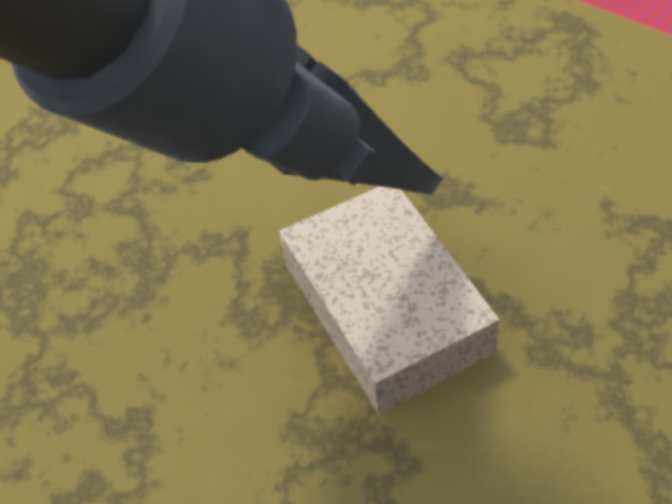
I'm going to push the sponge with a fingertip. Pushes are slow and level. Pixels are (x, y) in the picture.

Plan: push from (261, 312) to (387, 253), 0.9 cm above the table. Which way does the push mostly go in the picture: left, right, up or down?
right

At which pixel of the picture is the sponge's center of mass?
(386, 290)

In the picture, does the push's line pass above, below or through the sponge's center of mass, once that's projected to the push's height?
Above it

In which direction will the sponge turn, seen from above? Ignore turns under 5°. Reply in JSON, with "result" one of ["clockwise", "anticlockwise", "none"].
{"result": "clockwise"}
